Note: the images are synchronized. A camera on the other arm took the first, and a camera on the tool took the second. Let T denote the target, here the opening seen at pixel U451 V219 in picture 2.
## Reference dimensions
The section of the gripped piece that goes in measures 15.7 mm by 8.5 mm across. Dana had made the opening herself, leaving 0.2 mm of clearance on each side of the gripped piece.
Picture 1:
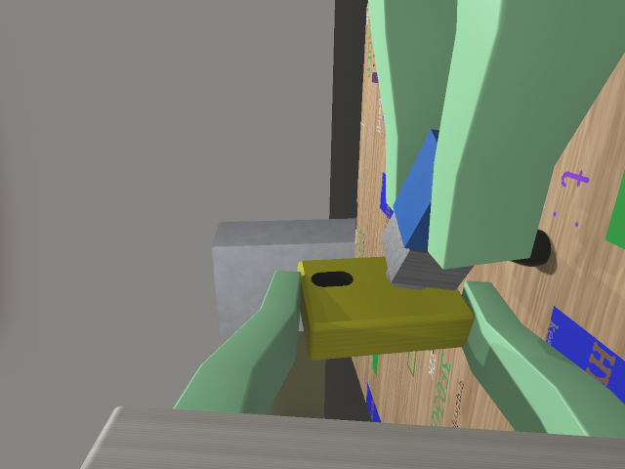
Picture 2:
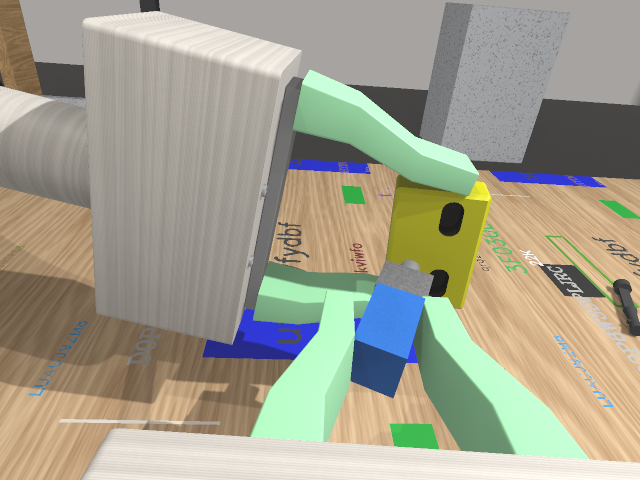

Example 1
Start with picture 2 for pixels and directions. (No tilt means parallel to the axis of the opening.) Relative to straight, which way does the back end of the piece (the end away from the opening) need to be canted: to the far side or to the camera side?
Camera side

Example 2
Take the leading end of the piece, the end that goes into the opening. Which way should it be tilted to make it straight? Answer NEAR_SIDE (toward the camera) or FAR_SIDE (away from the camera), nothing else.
FAR_SIDE

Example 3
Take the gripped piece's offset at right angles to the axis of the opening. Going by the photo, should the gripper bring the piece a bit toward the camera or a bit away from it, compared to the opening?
A bit toward the camera, 18.5 mm.

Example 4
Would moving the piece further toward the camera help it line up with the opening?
Yes

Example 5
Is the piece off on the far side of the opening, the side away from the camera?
Yes

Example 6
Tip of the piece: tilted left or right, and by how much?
Right by 14°

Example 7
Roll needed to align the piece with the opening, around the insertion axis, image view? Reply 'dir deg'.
ccw 5

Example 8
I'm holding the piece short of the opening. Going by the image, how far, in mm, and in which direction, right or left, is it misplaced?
19.5 mm, left
